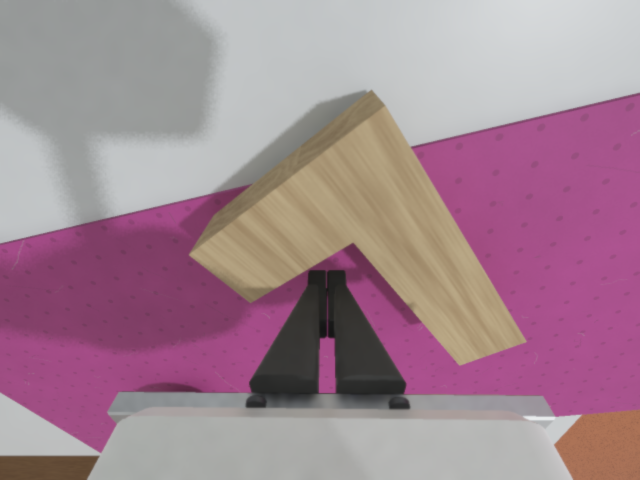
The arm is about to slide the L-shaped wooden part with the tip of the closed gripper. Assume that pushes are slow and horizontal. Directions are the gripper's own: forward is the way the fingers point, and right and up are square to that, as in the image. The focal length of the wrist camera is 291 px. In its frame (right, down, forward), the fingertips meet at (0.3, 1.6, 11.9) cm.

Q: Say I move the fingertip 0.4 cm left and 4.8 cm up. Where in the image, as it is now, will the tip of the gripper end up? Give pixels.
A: (315, 165)

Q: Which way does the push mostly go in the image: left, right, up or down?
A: up

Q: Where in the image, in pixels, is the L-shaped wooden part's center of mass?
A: (381, 244)

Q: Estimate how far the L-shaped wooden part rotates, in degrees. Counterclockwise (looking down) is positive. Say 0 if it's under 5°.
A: -32

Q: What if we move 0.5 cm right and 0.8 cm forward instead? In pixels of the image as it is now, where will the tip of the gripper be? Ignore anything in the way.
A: (338, 266)
